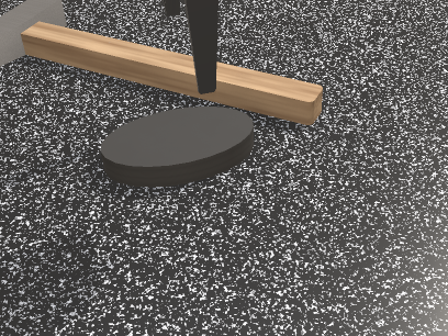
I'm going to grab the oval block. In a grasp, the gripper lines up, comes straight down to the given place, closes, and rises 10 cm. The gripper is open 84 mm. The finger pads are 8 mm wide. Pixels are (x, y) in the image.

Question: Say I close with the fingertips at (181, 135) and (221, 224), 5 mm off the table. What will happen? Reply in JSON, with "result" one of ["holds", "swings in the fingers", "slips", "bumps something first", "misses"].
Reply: {"result": "bumps something first"}
